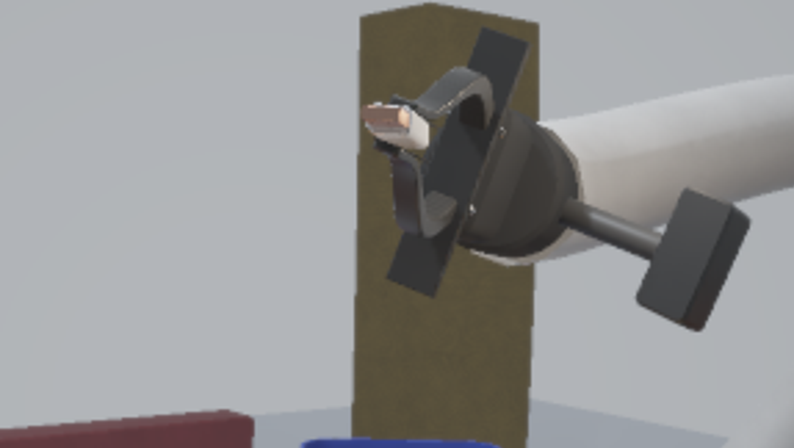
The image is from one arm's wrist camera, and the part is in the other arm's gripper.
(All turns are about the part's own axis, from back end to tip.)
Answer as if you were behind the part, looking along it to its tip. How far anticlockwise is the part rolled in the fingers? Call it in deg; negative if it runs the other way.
-15
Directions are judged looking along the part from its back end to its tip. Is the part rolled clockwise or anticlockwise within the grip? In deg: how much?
Clockwise, 15°
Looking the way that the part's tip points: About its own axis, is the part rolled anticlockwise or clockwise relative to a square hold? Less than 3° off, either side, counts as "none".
Clockwise
